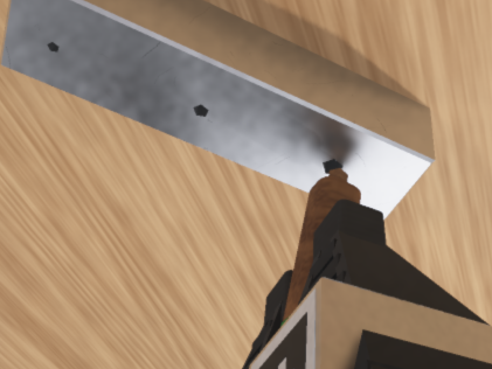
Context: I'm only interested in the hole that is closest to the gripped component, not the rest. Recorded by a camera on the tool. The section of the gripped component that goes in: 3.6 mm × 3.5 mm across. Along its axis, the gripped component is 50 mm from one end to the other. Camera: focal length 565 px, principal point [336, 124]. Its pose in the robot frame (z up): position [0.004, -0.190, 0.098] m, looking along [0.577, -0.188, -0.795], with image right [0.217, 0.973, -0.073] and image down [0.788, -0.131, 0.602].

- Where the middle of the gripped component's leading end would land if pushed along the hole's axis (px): [338, 169]
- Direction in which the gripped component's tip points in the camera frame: [0.12, -0.66, 0.74]
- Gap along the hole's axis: 1.4 mm
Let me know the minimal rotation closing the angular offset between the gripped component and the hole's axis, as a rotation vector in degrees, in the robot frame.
[-4, -4, 0]
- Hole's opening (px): [332, 167]
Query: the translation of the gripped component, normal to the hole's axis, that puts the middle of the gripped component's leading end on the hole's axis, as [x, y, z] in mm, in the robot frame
[-0.6, -1.1, 0.0]
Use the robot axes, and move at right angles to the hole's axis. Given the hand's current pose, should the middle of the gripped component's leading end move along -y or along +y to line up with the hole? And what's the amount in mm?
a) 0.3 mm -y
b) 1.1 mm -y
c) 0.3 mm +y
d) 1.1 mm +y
b
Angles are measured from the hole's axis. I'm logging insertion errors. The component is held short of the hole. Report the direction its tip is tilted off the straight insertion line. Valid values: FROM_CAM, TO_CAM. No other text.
TO_CAM
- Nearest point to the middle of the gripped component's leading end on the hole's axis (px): [331, 172]
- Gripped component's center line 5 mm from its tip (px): [335, 194]
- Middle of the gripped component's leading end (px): [338, 174]
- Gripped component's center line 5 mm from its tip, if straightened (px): [336, 192]
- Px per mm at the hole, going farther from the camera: 3.9
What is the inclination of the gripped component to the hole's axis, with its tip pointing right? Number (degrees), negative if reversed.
+2
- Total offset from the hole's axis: 1.3 mm
